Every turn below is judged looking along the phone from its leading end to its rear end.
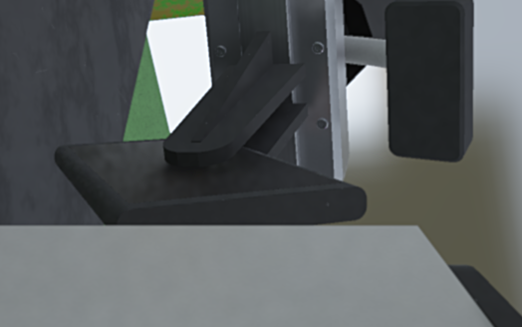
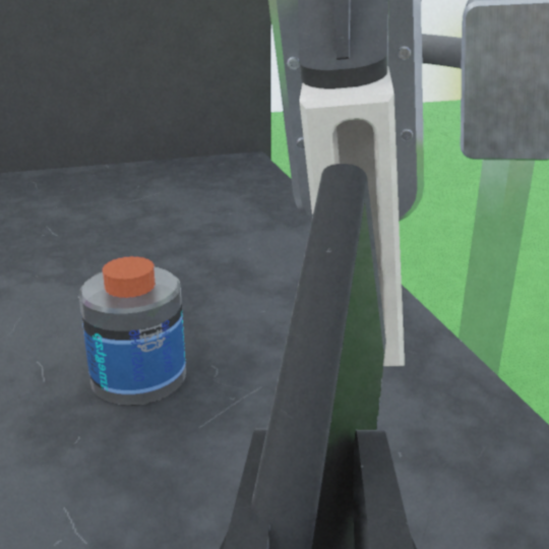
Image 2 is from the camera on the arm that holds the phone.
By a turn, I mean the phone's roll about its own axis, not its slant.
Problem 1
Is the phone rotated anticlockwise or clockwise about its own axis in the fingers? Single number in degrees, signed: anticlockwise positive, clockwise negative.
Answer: -8
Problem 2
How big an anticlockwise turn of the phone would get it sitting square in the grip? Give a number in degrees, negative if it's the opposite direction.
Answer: 8
